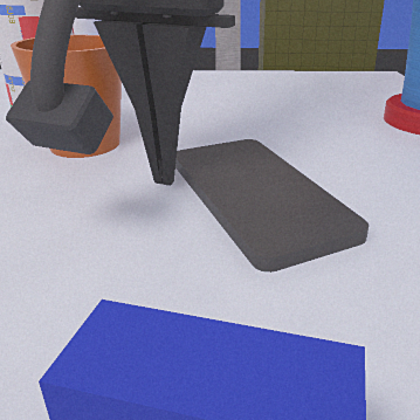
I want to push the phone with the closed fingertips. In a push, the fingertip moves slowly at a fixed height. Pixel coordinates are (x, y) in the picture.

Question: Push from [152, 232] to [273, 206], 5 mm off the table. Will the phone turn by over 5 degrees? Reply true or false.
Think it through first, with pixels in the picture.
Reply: In the picture, it goes mostly right.
The center of mass is at [256, 189].
The push's line passes below the center of mass.
Pushing right, below the center of mass, turns it counterclockwise.
Answer: true
